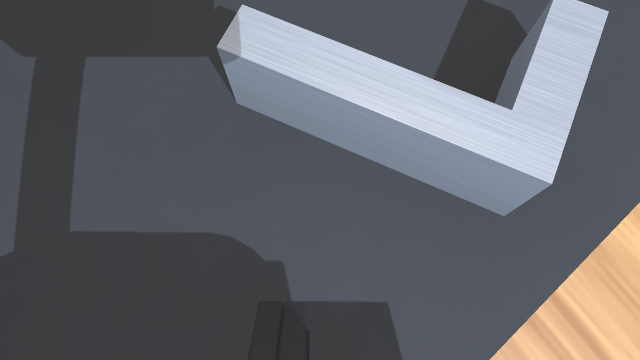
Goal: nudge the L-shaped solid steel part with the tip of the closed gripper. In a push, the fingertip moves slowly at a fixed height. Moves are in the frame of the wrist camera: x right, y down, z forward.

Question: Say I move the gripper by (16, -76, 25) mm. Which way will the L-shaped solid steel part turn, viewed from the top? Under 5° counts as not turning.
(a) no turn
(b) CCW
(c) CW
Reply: c
